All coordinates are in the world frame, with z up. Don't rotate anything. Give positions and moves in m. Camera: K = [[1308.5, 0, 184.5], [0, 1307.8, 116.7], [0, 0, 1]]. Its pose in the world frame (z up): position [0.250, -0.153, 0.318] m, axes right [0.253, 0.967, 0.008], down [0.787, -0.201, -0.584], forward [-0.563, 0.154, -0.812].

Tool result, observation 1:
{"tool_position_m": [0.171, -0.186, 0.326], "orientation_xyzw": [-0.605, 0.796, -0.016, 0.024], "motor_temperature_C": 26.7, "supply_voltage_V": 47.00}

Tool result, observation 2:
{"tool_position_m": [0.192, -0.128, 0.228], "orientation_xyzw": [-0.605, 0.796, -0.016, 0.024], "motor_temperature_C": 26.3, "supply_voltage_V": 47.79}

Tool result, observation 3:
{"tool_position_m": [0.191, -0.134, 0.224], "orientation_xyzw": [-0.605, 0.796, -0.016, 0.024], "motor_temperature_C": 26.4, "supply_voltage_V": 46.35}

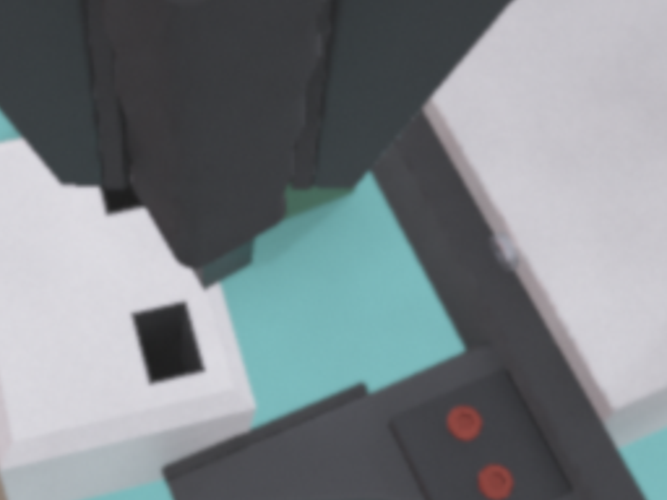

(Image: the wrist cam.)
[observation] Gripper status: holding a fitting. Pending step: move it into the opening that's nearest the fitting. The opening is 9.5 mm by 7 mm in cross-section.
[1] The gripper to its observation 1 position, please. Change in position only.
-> [-0.020, -0.052, 0.102]
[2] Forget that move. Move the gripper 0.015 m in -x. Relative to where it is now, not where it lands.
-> [-0.015, 0.000, 0.000]
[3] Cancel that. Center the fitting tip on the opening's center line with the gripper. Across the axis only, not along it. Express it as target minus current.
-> [0.000, -0.004, 0.000]
